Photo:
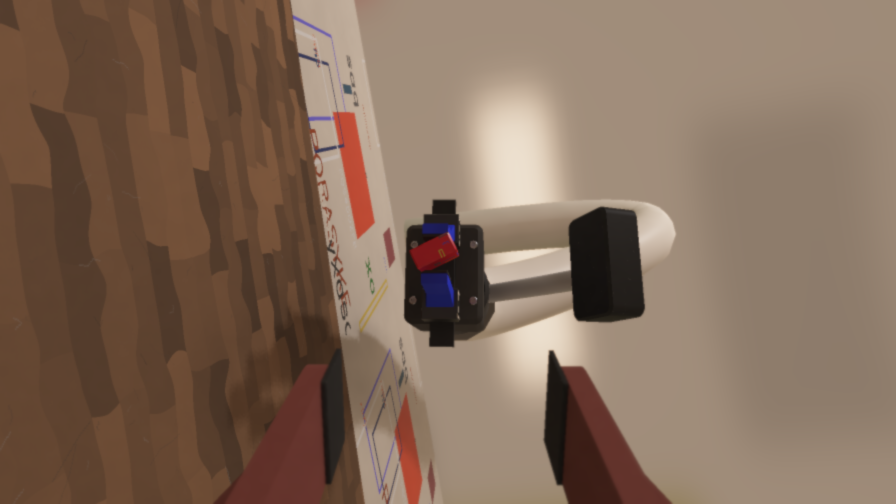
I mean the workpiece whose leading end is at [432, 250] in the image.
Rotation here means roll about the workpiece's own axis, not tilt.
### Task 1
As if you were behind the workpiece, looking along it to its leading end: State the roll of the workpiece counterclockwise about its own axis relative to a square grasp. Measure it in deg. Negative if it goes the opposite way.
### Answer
-27
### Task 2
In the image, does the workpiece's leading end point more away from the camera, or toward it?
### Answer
toward
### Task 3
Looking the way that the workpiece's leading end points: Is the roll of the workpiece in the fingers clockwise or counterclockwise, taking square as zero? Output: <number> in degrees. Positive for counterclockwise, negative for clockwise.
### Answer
-27
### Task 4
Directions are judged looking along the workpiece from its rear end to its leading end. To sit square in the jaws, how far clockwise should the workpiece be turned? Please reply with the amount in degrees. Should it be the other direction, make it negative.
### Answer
-27
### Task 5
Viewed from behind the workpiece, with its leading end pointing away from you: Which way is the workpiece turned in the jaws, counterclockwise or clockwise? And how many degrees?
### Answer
27° clockwise
